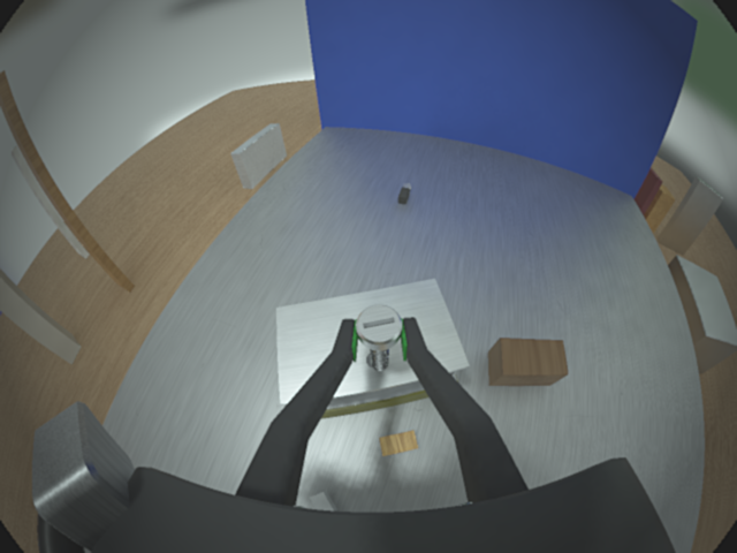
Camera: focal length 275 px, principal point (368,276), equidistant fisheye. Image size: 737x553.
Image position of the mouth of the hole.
(375,359)

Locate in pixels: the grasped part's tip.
(379,363)

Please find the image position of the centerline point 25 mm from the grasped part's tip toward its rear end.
(379,349)

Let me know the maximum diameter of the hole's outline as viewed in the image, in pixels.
18

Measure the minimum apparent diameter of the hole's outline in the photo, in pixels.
17

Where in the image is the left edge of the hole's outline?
(365,360)

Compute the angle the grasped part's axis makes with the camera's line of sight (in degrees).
20

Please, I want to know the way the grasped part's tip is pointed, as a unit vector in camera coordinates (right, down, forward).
[0.04, 0.61, 0.79]

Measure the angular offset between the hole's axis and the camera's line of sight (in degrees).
20

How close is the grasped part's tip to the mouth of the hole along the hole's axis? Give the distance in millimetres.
0 mm

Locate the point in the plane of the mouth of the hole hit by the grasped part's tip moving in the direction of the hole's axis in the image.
(379,363)

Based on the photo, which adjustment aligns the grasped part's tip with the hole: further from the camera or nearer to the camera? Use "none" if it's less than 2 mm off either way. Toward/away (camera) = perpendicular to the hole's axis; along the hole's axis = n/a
Further

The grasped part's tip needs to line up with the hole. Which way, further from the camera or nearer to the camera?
Further
